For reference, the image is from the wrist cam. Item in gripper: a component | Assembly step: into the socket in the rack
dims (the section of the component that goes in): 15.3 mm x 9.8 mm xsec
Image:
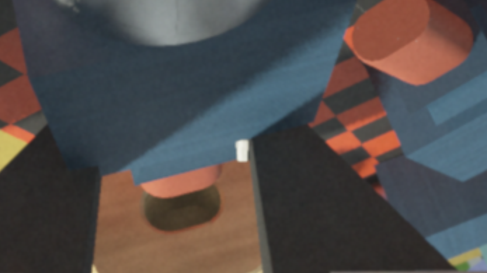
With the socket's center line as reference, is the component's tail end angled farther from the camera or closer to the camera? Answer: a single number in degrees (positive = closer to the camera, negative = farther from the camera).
-1
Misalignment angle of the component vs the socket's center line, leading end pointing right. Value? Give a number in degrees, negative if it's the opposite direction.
2
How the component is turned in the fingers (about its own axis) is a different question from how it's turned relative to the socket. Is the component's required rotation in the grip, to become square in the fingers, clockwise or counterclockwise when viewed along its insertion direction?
Clockwise
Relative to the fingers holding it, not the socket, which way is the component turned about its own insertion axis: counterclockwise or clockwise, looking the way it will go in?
Counterclockwise
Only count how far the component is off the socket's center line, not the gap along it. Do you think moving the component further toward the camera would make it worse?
Yes
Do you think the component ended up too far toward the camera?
Yes
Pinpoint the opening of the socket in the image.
[182, 202]
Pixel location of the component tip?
[180, 168]
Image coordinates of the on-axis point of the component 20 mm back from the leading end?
[177, 114]
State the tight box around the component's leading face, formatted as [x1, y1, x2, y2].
[139, 141, 220, 197]
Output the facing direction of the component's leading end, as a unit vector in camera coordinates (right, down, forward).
[0.02, 0.55, 0.83]
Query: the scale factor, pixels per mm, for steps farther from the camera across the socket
4.8
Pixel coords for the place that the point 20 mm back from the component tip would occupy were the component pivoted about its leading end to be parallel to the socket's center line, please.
[181, 116]
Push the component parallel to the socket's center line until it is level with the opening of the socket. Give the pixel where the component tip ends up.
[179, 211]
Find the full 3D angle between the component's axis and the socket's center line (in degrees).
2
